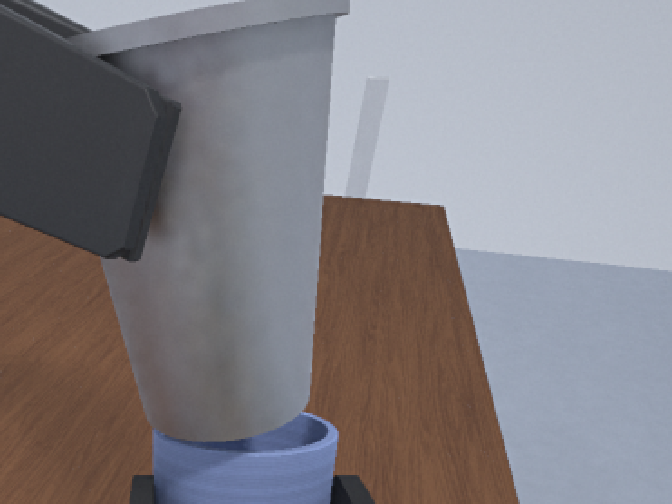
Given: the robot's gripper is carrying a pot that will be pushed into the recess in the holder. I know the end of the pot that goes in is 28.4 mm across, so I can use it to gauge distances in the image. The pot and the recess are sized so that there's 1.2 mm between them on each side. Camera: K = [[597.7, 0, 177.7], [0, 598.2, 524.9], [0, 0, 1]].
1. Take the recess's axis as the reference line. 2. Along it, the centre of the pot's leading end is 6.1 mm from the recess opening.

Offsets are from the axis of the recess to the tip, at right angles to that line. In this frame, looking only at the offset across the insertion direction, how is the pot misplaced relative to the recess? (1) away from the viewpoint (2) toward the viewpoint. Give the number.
2
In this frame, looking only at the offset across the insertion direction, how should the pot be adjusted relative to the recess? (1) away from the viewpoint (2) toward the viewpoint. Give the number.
1
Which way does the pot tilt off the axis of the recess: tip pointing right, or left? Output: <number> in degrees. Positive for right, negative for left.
8
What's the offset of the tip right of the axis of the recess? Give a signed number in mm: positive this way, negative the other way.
-4
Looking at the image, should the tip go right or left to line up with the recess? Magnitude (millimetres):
4 mm right
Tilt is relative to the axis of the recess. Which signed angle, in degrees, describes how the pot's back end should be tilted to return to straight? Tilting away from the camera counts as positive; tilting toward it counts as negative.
+13°
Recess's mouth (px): x=244, y=425
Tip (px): x=226, y=400
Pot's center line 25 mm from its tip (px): x=209, y=247
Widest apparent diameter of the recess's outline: 165 px
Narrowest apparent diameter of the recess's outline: 44 px
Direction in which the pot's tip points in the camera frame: [0.15, 0.79, 0.60]
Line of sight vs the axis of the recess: 75 degrees
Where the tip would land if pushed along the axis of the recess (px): x=224, y=434
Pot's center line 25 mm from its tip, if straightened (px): x=232, y=241
